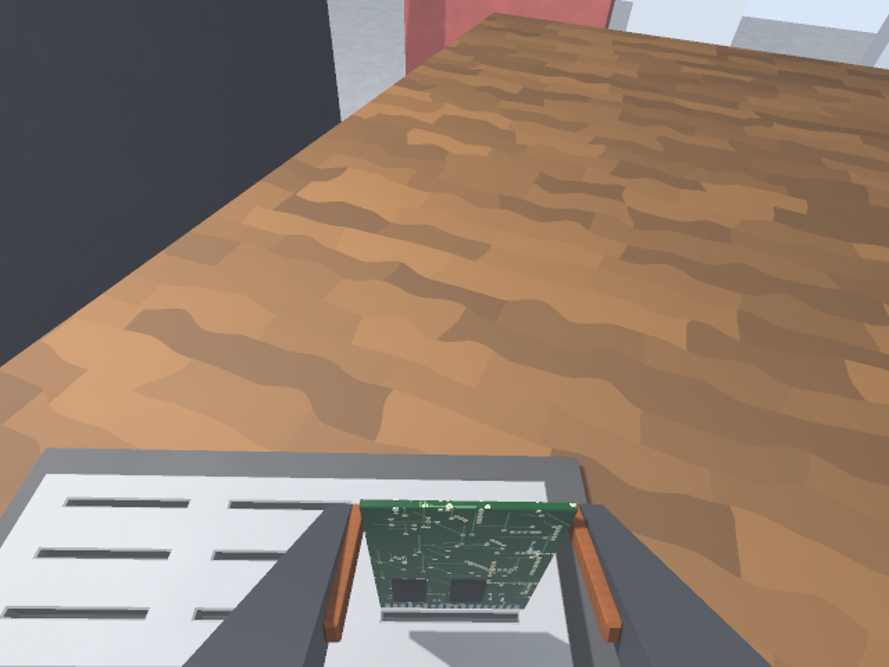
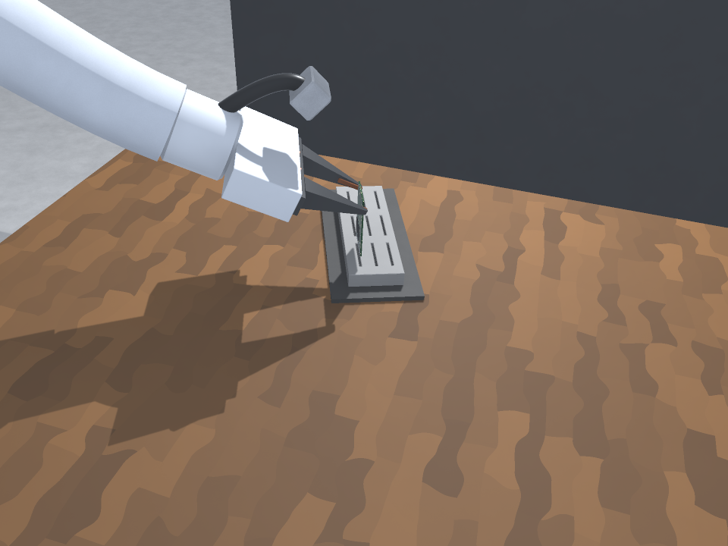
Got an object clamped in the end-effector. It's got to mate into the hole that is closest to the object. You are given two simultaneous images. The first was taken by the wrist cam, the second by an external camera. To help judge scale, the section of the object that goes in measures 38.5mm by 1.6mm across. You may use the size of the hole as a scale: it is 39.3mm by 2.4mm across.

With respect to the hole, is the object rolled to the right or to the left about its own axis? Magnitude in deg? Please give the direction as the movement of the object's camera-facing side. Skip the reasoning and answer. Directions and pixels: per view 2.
0°
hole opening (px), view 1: [451, 616]
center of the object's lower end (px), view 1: [452, 605]
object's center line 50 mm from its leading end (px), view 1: [464, 532]
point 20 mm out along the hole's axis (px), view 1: [454, 595]
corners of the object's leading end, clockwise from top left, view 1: [381, 601], [523, 602], [523, 609], [380, 608]
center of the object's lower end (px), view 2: [358, 245]
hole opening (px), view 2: [358, 254]
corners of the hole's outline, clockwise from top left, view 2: [355, 243], [357, 243], [361, 266], [359, 266]
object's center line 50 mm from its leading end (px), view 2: [360, 202]
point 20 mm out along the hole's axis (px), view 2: [359, 238]
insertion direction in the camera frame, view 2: [-0.05, 0.79, 0.61]
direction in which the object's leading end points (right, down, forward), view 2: [-0.04, 0.79, 0.62]
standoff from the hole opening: 12 mm
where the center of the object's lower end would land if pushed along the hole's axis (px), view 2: [358, 254]
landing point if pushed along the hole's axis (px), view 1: [450, 617]
